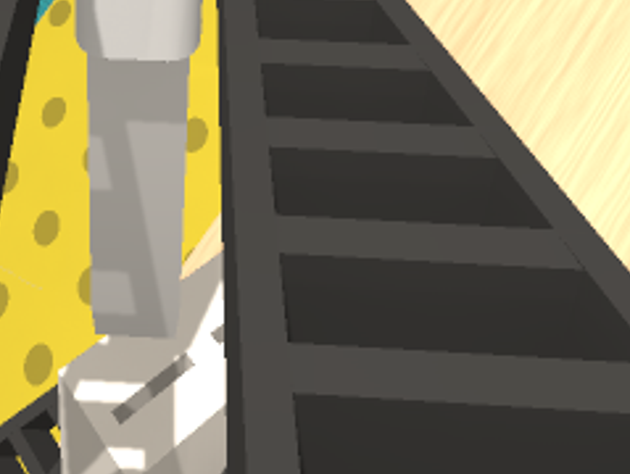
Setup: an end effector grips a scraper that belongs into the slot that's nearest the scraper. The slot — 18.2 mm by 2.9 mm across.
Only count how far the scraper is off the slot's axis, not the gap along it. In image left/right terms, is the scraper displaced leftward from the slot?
Yes

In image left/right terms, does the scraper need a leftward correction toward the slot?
No

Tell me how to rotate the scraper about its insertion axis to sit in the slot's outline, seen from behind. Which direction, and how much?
Counterclockwise, 40 degrees

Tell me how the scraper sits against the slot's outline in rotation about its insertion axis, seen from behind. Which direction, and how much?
Clockwise, 40 degrees

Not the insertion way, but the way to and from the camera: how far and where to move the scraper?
2.9 mm closer to the camera

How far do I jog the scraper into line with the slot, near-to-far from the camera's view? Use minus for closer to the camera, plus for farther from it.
-2.9 mm

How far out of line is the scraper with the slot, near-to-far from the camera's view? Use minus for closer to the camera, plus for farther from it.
+2.9 mm
